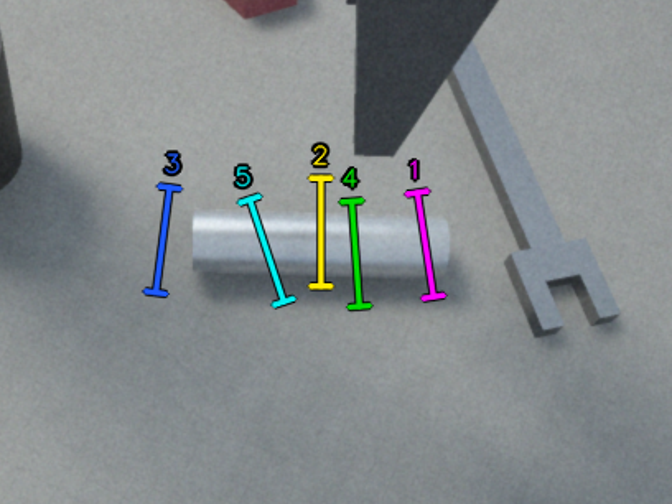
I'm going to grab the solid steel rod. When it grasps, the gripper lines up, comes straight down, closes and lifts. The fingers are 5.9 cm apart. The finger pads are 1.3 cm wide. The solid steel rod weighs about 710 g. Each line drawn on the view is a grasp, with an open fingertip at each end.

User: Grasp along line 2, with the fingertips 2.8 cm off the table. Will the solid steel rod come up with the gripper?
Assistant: No
